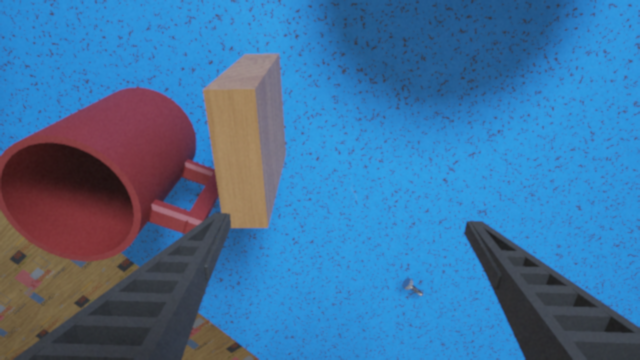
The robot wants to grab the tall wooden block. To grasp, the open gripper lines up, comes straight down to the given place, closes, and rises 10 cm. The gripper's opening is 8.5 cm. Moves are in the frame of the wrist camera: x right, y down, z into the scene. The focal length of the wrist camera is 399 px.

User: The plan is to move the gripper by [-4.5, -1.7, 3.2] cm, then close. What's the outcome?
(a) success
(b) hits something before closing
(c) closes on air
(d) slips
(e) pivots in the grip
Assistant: c

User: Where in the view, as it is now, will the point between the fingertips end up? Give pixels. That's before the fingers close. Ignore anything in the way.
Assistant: [240, 176]

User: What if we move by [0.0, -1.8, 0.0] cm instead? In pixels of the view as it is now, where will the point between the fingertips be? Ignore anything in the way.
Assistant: [347, 174]

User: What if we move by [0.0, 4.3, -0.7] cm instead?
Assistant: [349, 350]
